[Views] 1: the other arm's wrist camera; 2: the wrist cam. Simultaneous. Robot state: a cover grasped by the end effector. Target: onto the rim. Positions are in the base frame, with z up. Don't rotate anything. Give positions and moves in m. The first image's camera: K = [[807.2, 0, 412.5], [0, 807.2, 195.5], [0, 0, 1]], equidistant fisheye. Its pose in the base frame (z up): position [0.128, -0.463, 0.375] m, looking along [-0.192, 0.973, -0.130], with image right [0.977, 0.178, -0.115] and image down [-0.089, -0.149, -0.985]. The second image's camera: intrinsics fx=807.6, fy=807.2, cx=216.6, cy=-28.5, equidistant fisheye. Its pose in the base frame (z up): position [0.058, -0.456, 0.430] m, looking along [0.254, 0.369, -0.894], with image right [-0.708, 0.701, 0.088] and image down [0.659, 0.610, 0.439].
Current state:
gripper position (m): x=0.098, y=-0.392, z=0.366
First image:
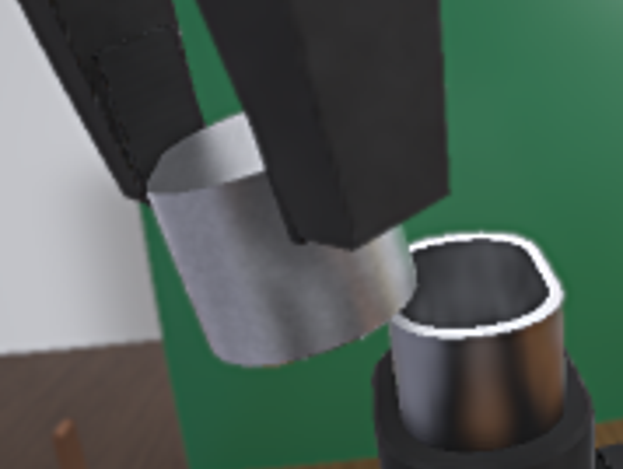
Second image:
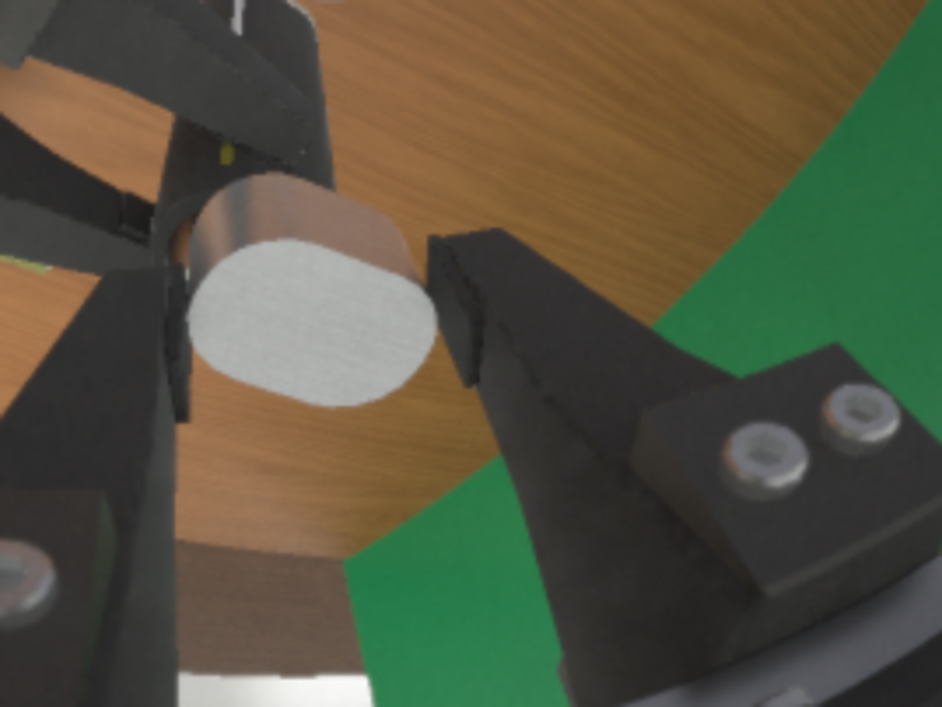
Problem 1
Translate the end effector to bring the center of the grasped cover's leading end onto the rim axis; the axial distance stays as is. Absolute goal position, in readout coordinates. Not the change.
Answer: x=0.113, y=-0.387, z=0.366
